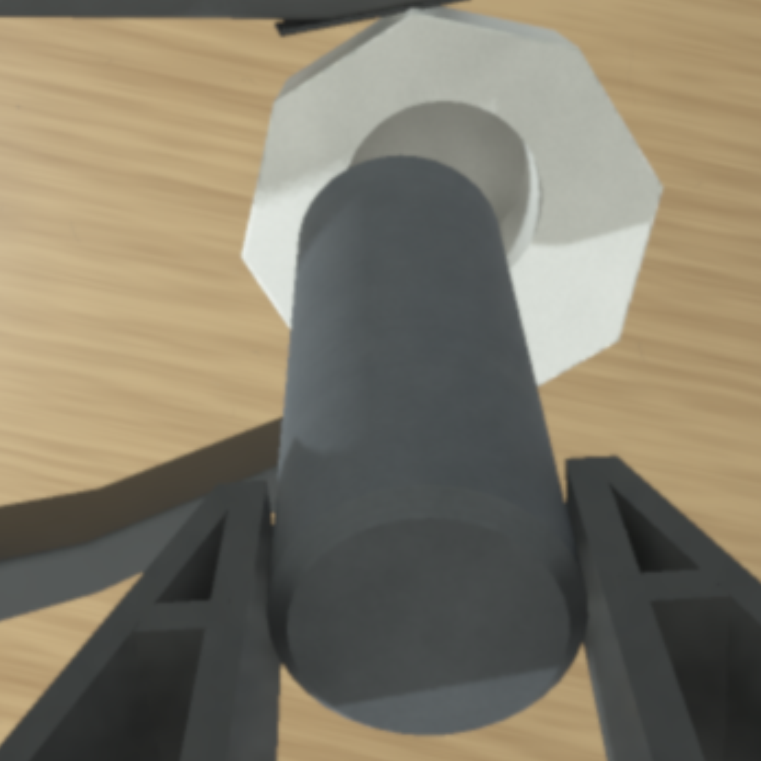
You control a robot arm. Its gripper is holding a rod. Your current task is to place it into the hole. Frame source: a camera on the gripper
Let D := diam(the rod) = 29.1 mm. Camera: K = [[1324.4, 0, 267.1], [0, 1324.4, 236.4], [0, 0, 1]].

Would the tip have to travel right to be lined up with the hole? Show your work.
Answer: Tip at (398, 243), hole at (441, 199)
Gap along the axis ≈ 15.8 mm
Pushed straight in, it lands at (397, 218)
Its miss has a component of 44.0 px left
Scale that way ≈ 6.48 px/mm
Offset = 44.0 / 6.48 = 6.8 mm
Answer: yes
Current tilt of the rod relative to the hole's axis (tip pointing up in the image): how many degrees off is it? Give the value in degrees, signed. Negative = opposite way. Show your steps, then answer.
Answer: Tip at (398, 243)
50 mm back along its center line: (413, 440)
If it were straight, that would be at (403, 358)
The difference has a component of 84.8 px down in the image
At about 8.64 px/mm, that's 84.8 / 8.64 = 9.8 mm
Its back end leans asin(9.8 / 50) = 11° that way, so its tip points up in the image
Answer: 11
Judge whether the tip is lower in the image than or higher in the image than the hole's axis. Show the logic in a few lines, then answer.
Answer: Tip at (398, 243), hole at (441, 199)
Gap along the axis ≈ 15.8 mm
Pushed straight in, it lands at (397, 218)
Its miss has a component of 19.9 px down in the image
Scale that way ≈ 6.29 px/mm
Offset = 19.9 / 6.29 = 3.2 mm
Answer: lower
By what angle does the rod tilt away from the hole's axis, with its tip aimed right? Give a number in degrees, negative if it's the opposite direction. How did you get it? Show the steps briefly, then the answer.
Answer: Tip at (398, 243)
50 mm back along its center line: (413, 440)
If it were straight, that would be at (403, 358)
The difference has a component of 12.2 px right
At about 9.24 px/mm, that's 12.2 / 9.24 = 1.3 mm
Its back end leans asin(1.3 / 50) = 1° that way, so its tip points left
Answer: -1
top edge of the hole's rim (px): (445, 100)
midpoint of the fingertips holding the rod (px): (419, 528)
